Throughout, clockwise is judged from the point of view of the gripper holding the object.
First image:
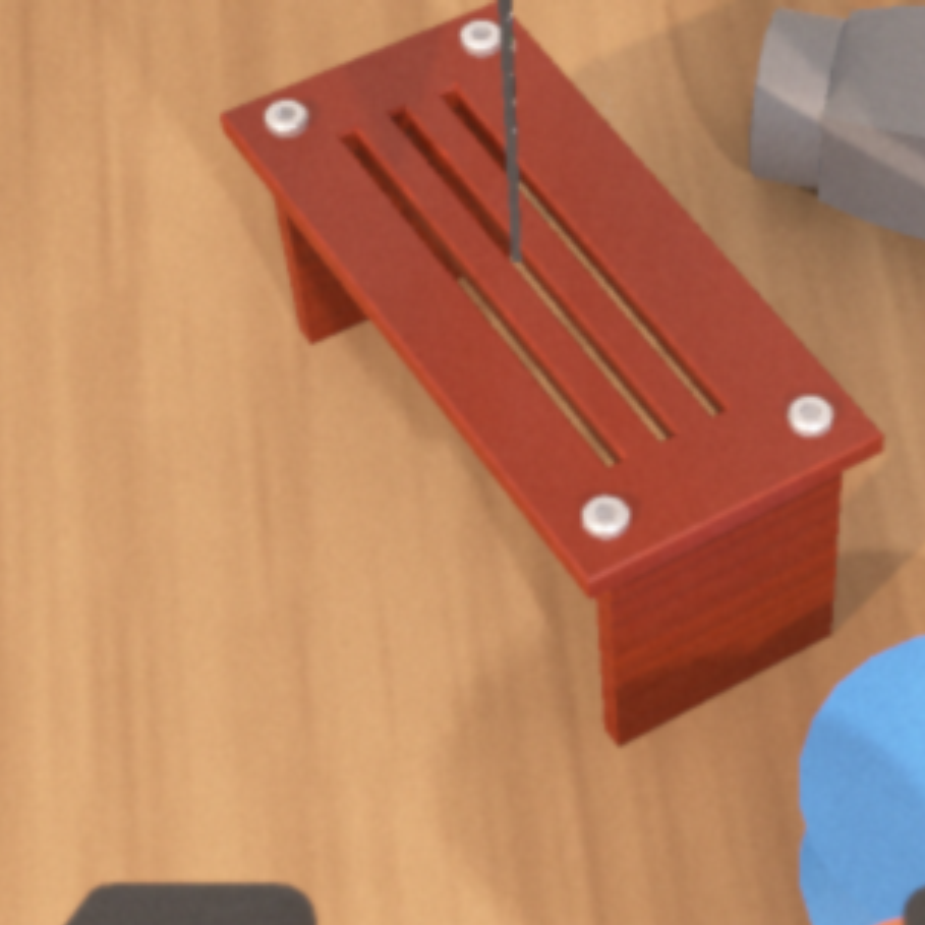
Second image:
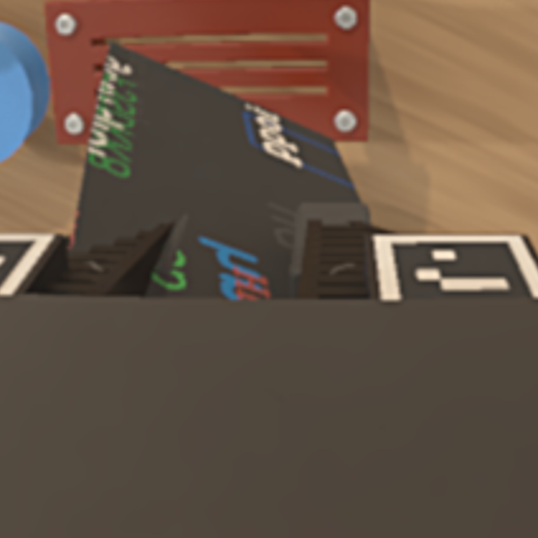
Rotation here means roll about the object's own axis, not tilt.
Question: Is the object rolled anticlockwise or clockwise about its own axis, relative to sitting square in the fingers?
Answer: clockwise
